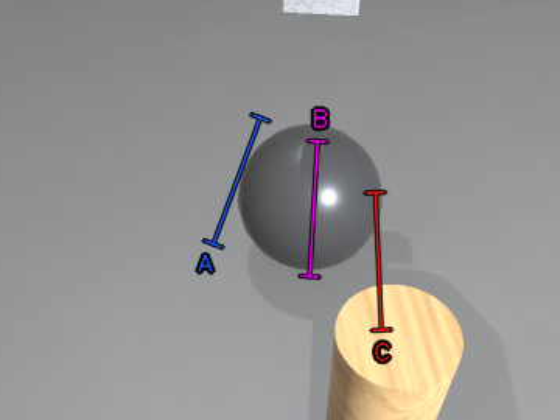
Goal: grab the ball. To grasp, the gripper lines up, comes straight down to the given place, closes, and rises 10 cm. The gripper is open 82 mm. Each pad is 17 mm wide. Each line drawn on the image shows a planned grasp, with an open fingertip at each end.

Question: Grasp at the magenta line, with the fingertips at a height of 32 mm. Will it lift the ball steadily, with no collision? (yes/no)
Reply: yes
